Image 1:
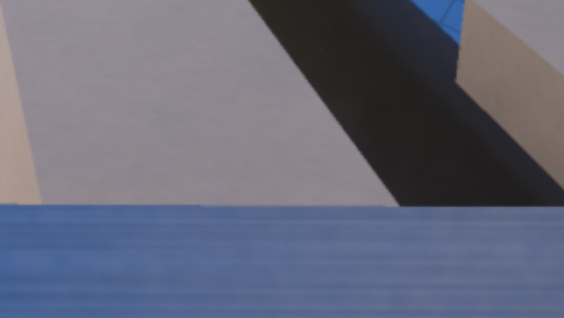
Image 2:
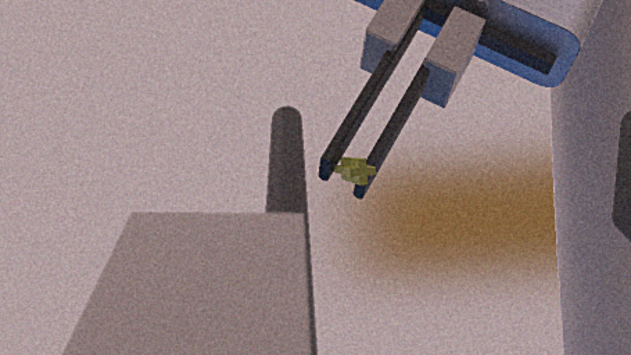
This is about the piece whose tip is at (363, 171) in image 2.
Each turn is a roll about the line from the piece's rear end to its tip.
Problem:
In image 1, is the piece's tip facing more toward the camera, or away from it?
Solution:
Away
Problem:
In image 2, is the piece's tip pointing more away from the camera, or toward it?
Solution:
Toward
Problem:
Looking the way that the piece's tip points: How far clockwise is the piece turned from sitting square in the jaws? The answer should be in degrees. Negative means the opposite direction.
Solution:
31
